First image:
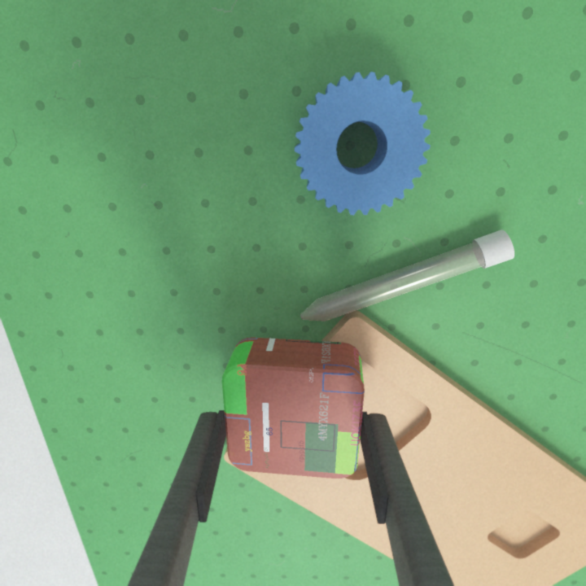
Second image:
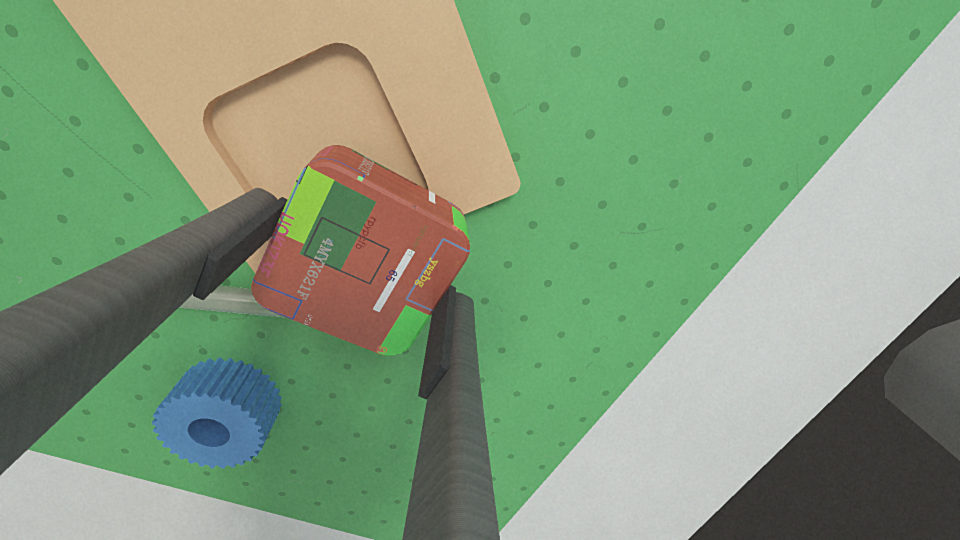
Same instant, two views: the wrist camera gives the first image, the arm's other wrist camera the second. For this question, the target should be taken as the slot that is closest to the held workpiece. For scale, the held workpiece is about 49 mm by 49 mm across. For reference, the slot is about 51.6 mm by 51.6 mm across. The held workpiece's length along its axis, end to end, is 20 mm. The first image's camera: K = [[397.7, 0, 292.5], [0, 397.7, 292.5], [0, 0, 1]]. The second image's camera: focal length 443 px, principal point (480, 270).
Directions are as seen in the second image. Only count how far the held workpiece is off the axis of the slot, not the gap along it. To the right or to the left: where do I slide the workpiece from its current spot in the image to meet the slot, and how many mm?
To the left, 11.3 mm
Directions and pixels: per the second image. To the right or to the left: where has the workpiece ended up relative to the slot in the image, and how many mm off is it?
To the right, 11.3 mm
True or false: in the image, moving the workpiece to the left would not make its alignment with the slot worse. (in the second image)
True
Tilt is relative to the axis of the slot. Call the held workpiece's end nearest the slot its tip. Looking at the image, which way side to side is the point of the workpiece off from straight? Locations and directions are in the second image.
Left
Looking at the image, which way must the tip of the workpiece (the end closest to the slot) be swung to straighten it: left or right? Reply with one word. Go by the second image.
right
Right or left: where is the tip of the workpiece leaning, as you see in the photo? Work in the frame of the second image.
left
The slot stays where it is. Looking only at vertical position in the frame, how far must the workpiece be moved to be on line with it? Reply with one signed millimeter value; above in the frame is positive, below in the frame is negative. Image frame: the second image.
+25.5 mm
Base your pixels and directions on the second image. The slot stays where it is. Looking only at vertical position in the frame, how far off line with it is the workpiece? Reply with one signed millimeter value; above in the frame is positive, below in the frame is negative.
-25.5 mm
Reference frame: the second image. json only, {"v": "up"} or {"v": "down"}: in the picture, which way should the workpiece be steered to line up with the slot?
{"v": "up"}
